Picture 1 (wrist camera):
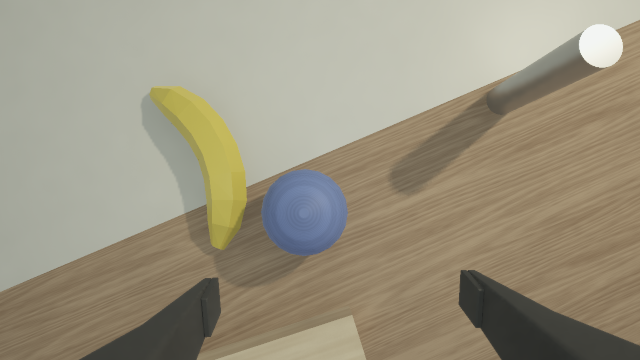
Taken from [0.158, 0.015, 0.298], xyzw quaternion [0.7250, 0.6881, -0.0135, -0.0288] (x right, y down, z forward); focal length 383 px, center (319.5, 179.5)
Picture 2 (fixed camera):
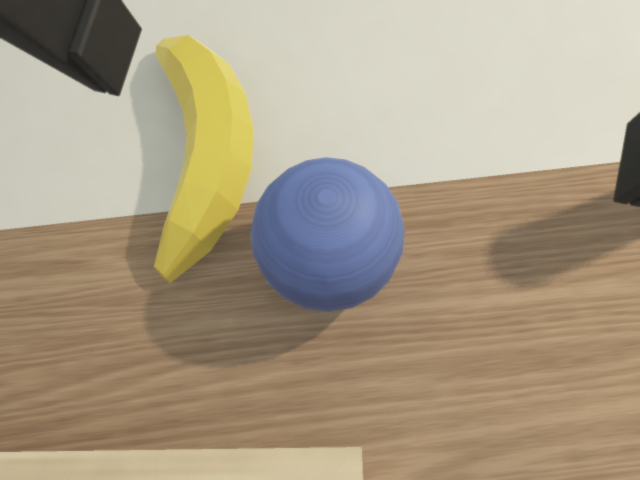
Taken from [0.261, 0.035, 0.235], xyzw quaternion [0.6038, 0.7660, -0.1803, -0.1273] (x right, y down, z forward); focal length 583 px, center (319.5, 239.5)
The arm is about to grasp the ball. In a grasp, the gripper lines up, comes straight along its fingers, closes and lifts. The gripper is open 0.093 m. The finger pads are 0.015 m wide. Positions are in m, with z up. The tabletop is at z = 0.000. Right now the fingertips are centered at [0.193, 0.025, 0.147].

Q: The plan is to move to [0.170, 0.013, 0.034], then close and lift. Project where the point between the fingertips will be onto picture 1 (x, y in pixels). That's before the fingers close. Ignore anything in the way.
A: [309, 219]

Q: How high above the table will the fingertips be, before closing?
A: 0.034 m

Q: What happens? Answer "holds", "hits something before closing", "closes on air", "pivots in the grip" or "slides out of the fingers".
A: holds

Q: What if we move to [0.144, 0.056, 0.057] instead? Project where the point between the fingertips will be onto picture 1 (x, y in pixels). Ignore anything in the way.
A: [374, 176]

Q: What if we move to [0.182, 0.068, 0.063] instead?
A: [399, 236]
